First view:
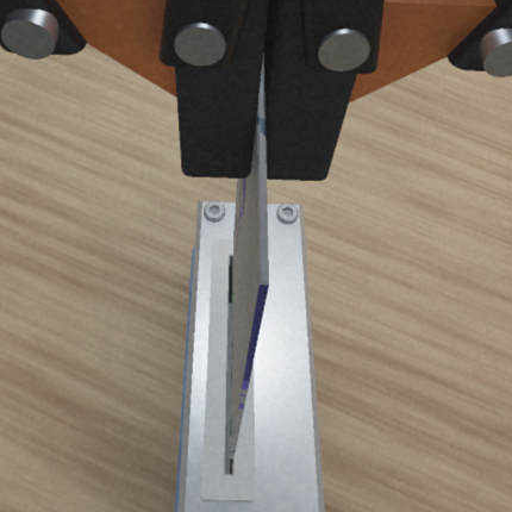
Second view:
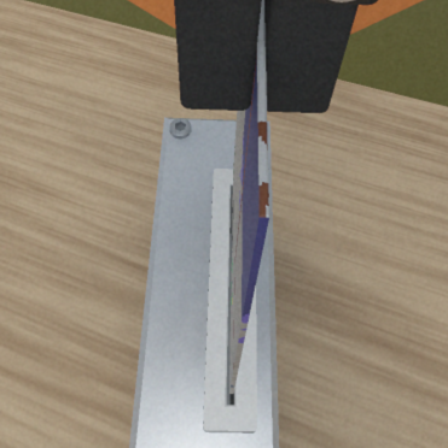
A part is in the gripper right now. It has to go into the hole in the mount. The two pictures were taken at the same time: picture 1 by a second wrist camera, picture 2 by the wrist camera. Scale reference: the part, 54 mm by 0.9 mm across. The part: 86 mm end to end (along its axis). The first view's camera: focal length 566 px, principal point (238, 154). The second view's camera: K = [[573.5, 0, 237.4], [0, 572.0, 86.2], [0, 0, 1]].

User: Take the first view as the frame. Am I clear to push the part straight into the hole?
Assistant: Yes. It's lined up and straight, so push it straight in.
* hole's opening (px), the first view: (230, 351)
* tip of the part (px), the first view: (233, 331)
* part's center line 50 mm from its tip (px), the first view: (244, 224)
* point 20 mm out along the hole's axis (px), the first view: (233, 322)
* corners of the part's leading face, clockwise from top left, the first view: (233, 236), (236, 236), (233, 451), (229, 451)
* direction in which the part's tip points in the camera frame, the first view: [-0.04, 0.61, 0.79]
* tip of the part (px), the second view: (233, 265)
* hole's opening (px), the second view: (232, 282)
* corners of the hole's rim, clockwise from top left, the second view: (230, 185), (237, 186), (234, 403), (226, 403)
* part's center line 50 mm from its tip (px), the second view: (244, 157)
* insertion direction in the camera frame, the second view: [-0.05, 0.61, 0.79]
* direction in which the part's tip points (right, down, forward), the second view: [-0.04, 0.61, 0.79]
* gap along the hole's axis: 13.0 mm
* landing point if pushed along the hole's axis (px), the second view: (231, 283)
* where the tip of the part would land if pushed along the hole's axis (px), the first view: (232, 350)
